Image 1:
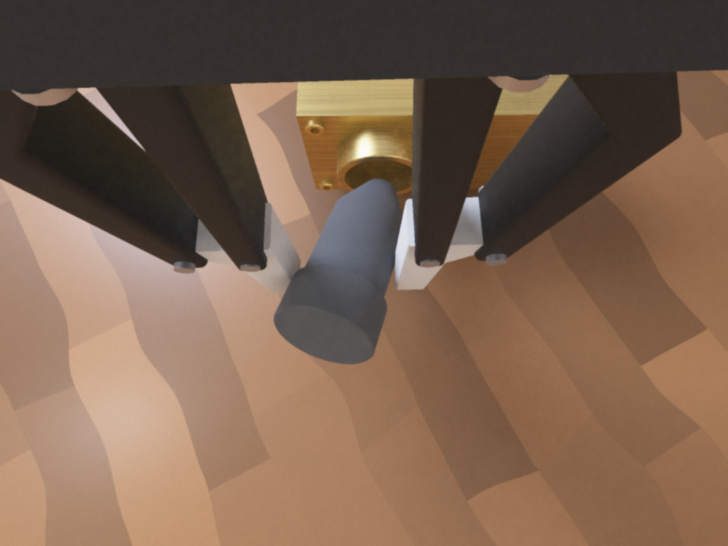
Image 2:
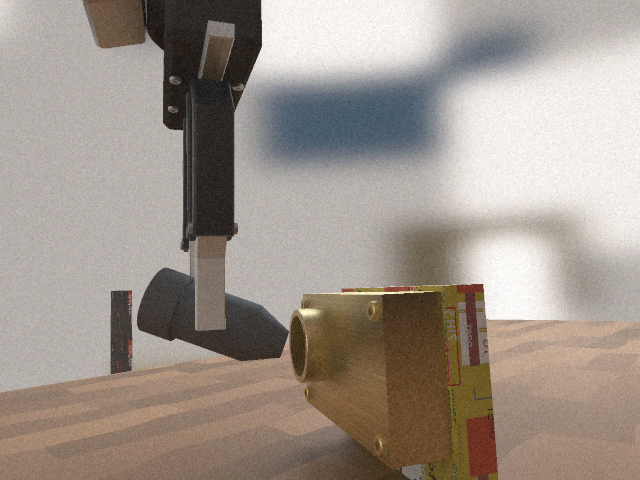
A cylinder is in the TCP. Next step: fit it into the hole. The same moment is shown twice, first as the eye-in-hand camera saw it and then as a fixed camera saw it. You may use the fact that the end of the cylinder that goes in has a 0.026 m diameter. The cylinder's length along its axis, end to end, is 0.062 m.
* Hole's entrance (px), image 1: [380, 178]
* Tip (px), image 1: [380, 191]
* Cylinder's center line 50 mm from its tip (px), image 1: [336, 302]
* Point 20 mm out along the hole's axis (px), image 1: [380, 229]
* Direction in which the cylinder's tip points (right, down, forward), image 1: [0.28, -0.76, 0.58]
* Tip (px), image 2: [284, 344]
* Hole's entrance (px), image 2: [297, 345]
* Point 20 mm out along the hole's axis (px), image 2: [252, 349]
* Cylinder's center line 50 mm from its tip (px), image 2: [179, 307]
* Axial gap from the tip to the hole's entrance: 5.9 mm
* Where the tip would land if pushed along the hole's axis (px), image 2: [297, 343]
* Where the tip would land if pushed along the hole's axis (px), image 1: [380, 177]
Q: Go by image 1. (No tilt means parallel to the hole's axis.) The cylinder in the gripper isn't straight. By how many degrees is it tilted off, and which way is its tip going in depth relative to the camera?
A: 23°, tip away from the camera
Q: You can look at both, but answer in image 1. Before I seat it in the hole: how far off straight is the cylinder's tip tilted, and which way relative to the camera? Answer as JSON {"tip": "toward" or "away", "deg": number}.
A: {"tip": "away", "deg": 23}
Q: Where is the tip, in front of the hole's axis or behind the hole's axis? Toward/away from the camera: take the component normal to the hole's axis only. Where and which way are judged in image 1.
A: In front
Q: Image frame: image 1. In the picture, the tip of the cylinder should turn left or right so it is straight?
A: left
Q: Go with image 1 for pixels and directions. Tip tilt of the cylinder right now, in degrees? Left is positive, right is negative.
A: -15°
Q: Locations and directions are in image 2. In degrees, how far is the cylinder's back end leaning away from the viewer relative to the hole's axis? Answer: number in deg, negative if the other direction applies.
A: +14
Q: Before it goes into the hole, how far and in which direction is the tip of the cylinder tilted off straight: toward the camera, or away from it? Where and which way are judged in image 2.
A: 14° toward the camera
